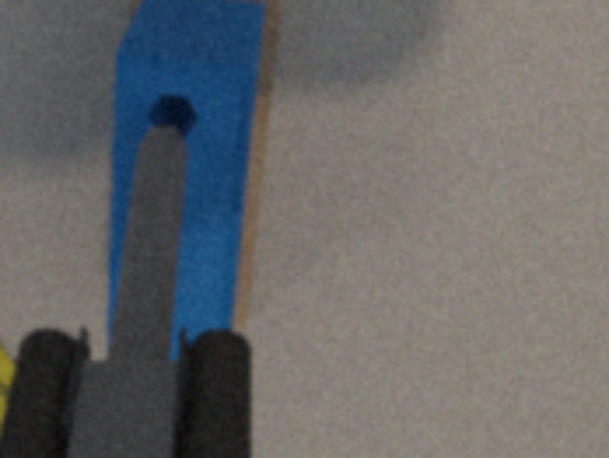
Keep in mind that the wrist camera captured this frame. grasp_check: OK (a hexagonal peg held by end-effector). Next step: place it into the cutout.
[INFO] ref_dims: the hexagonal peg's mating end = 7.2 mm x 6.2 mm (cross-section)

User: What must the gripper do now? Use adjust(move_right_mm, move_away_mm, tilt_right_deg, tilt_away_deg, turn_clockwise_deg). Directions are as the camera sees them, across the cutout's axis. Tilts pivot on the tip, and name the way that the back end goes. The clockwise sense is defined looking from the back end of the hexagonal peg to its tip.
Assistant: adjust(0.0, -0.1, -6, -7, 5)
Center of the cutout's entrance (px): [173, 116]
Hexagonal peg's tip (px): [163, 147]
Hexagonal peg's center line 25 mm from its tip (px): [151, 250]
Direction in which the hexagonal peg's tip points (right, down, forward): [0.00, -0.65, 0.76]
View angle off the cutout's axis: 22 degrees
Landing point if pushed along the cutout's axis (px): [172, 117]
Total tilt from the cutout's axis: 9 degrees
